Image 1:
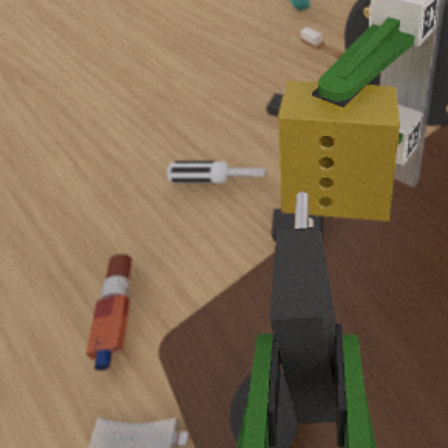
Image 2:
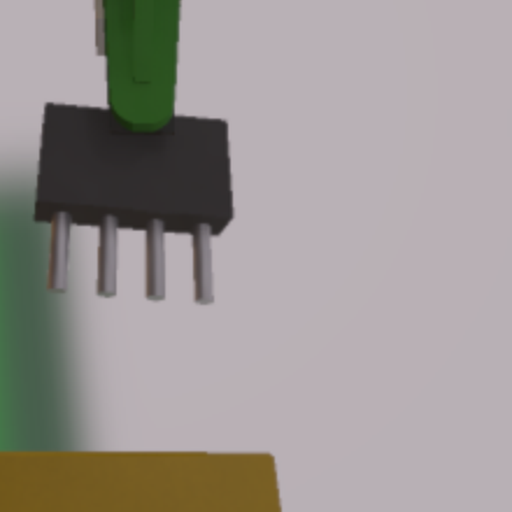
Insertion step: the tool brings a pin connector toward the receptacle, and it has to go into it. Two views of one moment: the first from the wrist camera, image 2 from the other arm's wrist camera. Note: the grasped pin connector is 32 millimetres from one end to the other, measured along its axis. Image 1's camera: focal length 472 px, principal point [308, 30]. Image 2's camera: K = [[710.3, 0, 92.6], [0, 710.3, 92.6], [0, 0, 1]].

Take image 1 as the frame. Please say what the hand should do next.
Tilt the pin connector's back end 5 degrees to the left and 2 degrees away from the viewer, pivoting on its leading end. Twist it 8 degrees clockwise, as seen from its back end. Move the pin connector 3 mm to the right and 5 mm away from the viewer. Then push it straight in.

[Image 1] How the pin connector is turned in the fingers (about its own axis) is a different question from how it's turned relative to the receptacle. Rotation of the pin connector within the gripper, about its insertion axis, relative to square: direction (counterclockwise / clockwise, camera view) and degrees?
counterclockwise, 8°
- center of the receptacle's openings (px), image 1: [326, 174]
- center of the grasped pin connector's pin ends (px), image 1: [309, 233]
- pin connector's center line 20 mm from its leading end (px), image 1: [308, 312]
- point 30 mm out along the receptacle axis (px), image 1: [318, 262]
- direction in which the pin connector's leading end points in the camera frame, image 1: [0.01, -0.42, 0.91]
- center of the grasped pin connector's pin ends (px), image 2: [131, 296]
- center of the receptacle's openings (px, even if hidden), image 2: [95, 480]
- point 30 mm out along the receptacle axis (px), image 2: [96, 269]
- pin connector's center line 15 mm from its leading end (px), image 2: [132, 209]
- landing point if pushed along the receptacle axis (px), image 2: [136, 483]
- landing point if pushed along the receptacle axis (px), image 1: [317, 159]

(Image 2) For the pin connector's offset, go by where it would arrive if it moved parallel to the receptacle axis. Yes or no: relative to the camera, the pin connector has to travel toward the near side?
Yes

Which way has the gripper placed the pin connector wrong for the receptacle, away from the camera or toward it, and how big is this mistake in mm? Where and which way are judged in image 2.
Away from the camera, 3 mm.
